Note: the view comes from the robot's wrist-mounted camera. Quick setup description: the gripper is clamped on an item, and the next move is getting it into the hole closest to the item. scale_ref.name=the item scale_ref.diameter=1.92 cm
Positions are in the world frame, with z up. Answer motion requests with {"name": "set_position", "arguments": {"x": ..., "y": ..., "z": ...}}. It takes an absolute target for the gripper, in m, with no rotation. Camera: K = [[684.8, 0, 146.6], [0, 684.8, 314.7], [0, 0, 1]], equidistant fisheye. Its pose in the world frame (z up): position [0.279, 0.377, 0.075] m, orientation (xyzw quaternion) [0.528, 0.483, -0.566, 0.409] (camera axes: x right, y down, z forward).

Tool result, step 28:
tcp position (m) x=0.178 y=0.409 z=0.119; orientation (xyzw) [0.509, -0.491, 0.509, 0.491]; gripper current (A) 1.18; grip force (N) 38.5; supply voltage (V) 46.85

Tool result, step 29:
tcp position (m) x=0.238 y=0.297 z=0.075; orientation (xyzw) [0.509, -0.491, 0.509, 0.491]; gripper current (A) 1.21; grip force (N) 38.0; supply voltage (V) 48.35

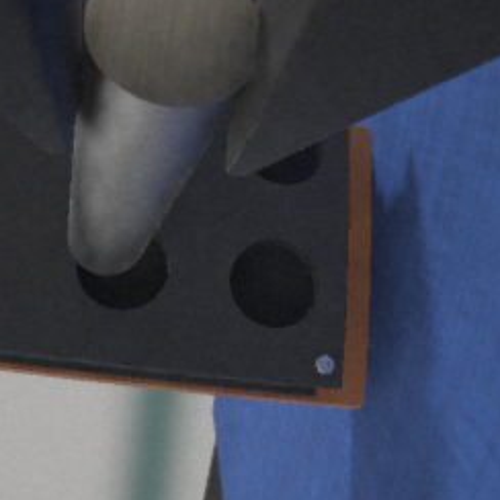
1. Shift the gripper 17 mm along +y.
{"name": "set_position", "arguments": {"x": 0.238, "y": 0.314, "z": 0.075}}
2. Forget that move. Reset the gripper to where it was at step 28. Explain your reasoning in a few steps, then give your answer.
Now at x=0.238 y=0.297 z=0.075
Move by x=-0.060 y=0.112 z=0.044
x: 0.238 - 0.060 = 0.178
y: 0.297 + 0.112 = 0.409
z: 0.075 + 0.044 = 0.119
=> {"name": "set_position", "arguments": {"x": 0.178, "y": 0.409, "z": 0.119}}
